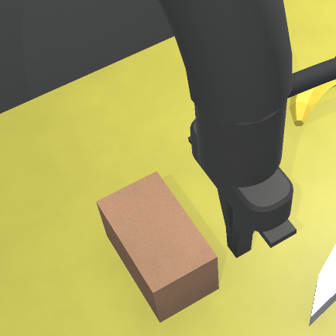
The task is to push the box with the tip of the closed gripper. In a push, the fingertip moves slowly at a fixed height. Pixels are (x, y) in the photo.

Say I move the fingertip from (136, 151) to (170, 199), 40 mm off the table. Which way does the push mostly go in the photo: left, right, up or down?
down

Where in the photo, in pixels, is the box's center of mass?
(158, 245)

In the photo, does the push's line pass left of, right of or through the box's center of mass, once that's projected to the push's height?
Right of it

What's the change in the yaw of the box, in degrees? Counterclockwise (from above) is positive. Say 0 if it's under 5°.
-13
